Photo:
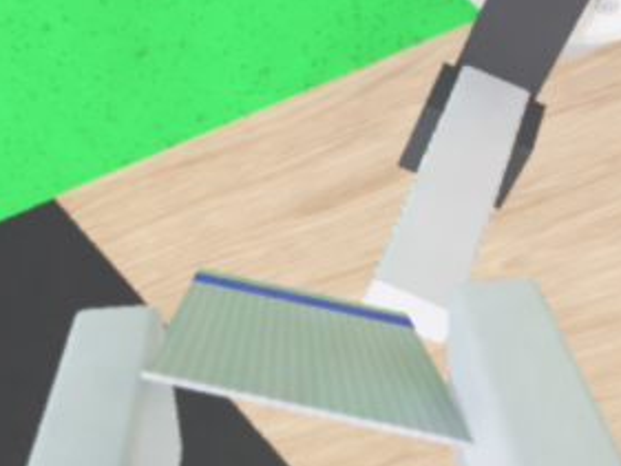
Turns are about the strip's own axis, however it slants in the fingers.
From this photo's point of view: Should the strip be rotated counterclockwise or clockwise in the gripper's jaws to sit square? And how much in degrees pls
17° counterclockwise
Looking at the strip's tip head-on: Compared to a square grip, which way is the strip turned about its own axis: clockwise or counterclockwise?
Counterclockwise
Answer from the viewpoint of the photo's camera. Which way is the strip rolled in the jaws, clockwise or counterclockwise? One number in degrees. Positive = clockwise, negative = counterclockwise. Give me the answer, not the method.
17
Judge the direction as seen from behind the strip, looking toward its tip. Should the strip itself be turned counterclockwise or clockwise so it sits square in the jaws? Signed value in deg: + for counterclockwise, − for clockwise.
17
